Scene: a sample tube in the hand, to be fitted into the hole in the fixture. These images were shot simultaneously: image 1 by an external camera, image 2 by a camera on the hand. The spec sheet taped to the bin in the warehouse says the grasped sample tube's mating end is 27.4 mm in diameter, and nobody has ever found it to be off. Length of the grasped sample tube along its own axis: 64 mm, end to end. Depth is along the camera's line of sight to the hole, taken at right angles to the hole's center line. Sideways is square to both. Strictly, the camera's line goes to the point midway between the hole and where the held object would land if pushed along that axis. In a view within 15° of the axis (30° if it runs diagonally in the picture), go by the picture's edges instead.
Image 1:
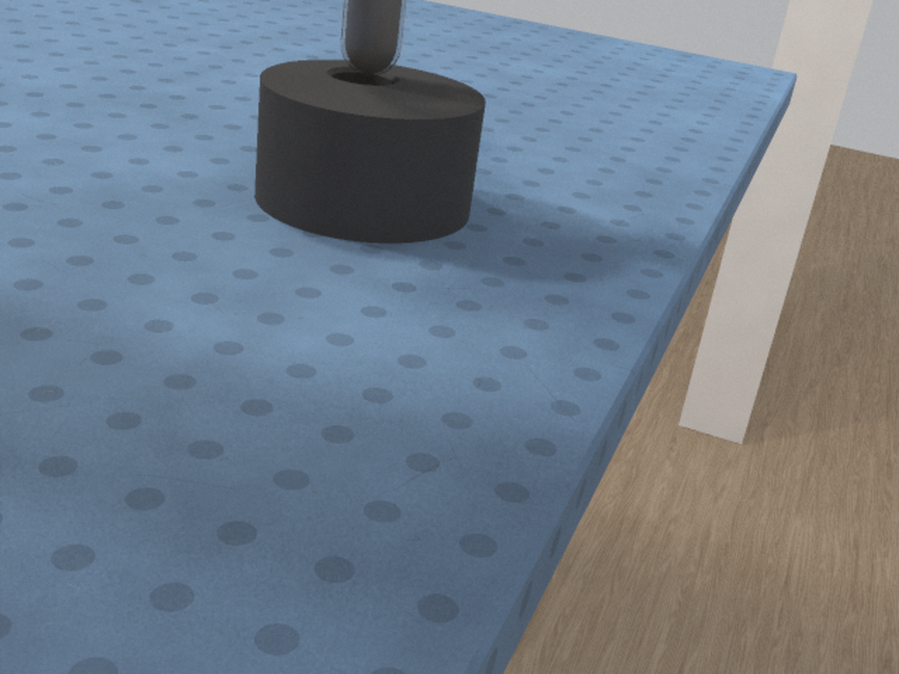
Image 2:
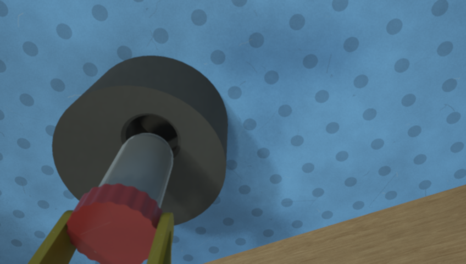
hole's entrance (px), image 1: [363, 75]
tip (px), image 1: [368, 74]
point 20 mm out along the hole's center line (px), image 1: [367, 30]
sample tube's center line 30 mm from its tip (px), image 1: [374, 5]
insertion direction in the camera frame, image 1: [-0.13, 0.89, 0.44]
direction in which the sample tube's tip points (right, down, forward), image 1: [-0.13, 0.89, 0.44]
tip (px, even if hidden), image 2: [152, 145]
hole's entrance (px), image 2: [151, 140]
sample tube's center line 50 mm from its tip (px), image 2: [124, 209]
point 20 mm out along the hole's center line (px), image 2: [141, 161]
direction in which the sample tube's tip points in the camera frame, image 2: [0.01, -0.49, 0.87]
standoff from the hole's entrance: 1.3 mm
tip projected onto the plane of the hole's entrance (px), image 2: [152, 144]
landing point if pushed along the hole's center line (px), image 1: [368, 77]

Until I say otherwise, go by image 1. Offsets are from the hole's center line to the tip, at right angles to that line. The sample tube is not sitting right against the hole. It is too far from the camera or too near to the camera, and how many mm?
Too near to the camera, by 1.7 mm.
